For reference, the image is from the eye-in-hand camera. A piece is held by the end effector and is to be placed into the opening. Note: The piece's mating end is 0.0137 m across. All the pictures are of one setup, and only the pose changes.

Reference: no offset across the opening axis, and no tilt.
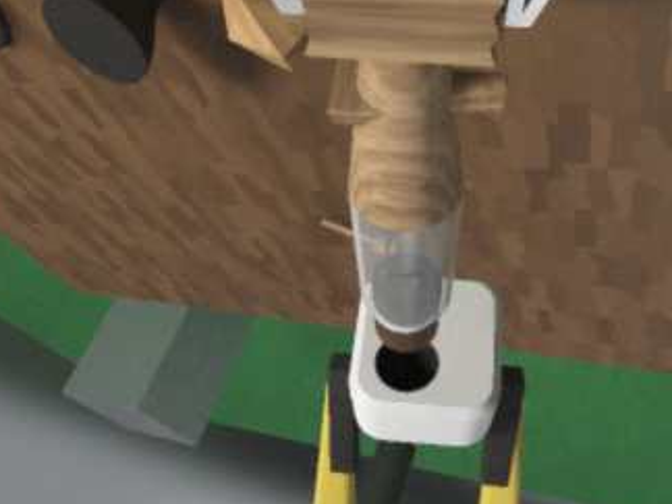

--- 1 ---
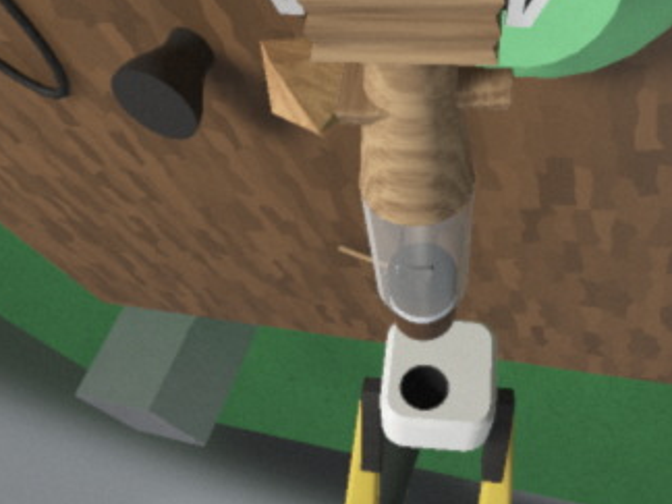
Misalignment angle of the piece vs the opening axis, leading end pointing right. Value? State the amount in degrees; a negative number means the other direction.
3

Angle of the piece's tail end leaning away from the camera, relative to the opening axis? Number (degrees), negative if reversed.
-2

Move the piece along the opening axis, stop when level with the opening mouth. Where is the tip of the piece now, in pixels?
(419, 417)

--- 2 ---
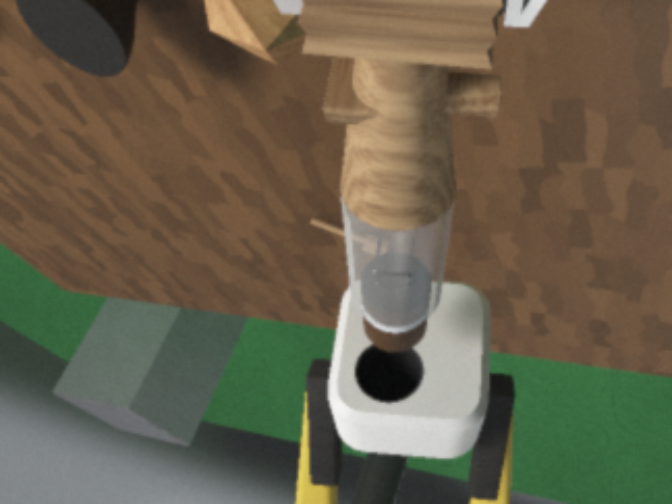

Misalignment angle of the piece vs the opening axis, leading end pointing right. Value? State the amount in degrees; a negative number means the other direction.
-1

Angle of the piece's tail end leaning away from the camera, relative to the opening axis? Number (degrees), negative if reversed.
0

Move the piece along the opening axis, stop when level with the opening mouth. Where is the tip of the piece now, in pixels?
(395, 349)

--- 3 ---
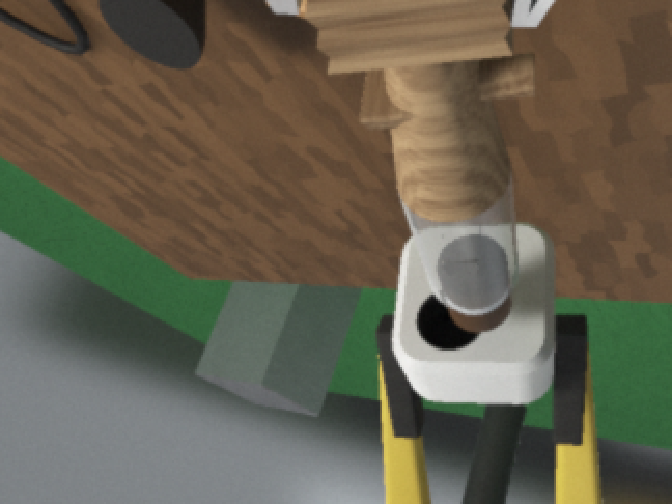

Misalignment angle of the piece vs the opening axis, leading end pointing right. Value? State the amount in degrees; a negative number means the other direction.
0

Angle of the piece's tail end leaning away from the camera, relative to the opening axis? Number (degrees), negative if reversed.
0

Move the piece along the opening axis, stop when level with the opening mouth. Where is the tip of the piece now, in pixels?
(482, 316)

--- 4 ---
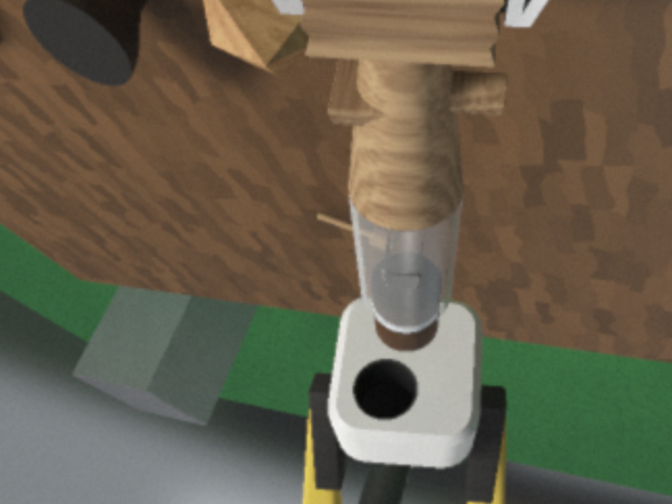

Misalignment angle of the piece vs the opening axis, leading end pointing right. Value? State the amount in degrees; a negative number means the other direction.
-1

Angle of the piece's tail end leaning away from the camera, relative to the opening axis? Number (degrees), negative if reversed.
2

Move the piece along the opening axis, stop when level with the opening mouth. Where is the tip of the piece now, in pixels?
(408, 362)

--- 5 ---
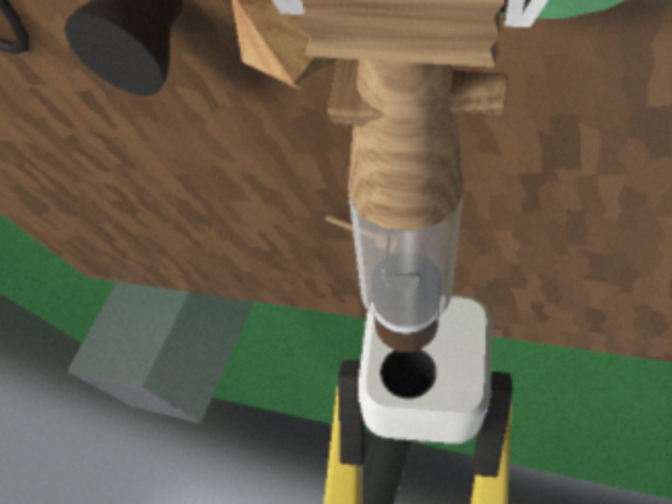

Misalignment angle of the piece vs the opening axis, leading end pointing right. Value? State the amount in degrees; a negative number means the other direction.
0

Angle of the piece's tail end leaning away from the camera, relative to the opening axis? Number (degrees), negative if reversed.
2

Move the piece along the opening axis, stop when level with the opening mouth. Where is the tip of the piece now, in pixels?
(407, 389)

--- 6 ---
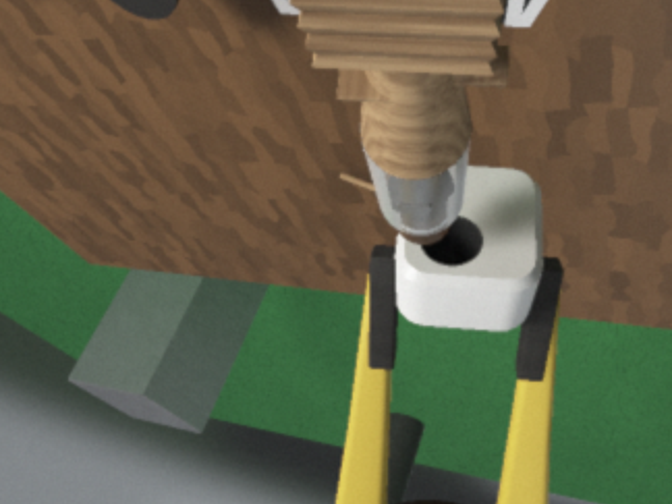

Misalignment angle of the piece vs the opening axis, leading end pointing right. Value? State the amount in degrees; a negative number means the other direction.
1

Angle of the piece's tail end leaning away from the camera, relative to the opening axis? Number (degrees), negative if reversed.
-21

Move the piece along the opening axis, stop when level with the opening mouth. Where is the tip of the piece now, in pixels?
(421, 248)

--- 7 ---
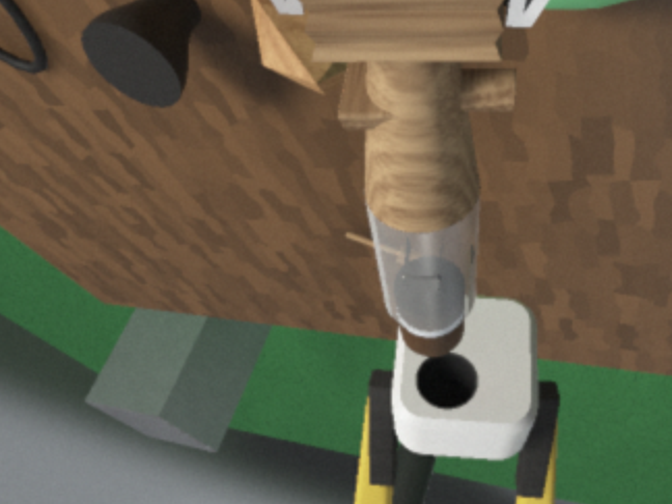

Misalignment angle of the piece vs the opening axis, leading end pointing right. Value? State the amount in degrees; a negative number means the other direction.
2

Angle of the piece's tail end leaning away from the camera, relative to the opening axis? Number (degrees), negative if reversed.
0

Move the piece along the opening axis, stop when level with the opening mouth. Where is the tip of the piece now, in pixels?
(431, 380)
